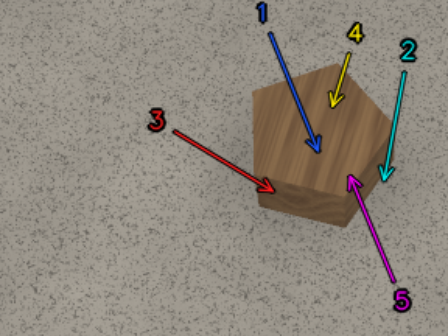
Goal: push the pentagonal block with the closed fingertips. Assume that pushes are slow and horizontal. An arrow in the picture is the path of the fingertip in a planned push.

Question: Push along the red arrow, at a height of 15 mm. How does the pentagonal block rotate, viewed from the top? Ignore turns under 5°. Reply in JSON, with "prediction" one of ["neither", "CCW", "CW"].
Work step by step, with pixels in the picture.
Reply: The push goes from (174, 131) to (272, 190).
In the picture, it goes mostly right.
The center of mass is at (317, 146).
The push's line passes below the center of mass.
Pushing right, below the center of mass, turns it counterclockwise.
Answer: {"prediction": "CCW"}
